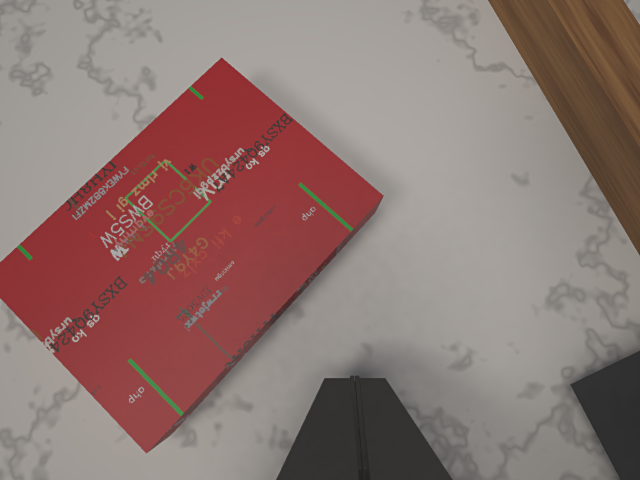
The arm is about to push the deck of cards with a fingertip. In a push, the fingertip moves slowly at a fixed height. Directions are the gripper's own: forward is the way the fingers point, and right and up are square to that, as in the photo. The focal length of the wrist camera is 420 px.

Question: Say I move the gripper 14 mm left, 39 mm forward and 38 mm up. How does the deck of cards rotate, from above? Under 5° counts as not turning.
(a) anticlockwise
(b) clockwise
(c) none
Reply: a
